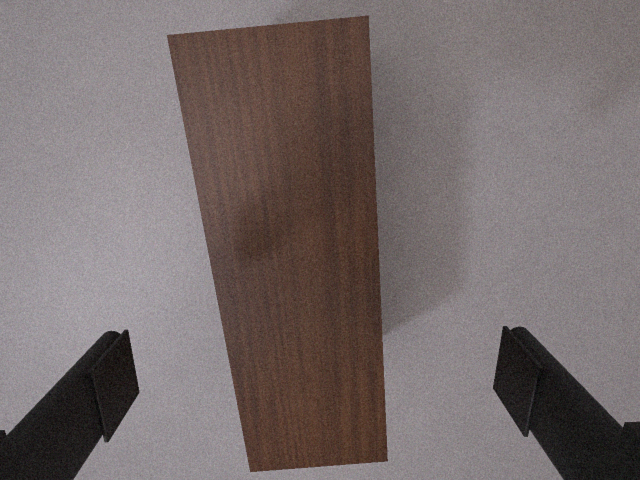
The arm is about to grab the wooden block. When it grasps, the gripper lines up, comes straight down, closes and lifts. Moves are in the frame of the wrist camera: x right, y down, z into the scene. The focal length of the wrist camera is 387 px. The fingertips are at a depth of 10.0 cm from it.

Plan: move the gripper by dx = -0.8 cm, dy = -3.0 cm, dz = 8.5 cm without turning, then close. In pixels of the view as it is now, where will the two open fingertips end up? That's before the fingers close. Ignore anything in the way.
(203, 243) and (400, 241)

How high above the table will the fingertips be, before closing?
3.5 cm

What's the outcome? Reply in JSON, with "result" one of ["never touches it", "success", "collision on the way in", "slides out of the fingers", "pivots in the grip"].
{"result": "success"}

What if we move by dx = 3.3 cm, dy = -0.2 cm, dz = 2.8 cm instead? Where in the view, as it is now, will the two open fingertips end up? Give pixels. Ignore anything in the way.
(275, 327) and (559, 325)

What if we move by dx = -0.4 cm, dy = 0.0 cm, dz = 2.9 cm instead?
(162, 334) and (444, 331)
